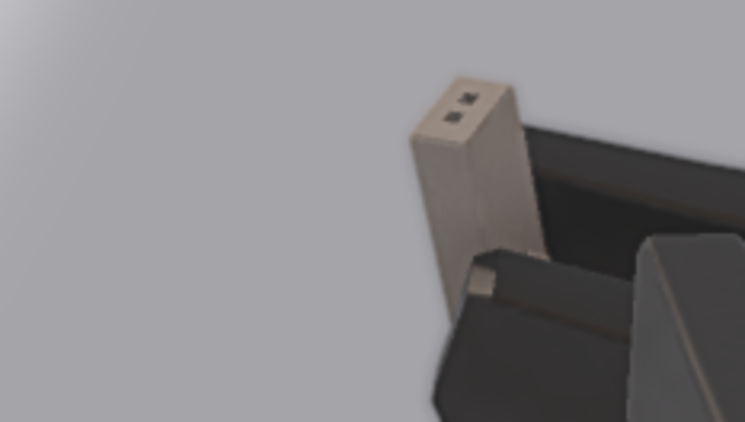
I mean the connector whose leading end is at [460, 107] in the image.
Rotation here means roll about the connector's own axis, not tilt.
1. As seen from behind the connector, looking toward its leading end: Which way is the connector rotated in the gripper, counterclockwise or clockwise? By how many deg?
counterclockwise, 20°

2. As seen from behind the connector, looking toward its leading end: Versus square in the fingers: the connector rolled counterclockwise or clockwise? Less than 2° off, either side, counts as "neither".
counterclockwise
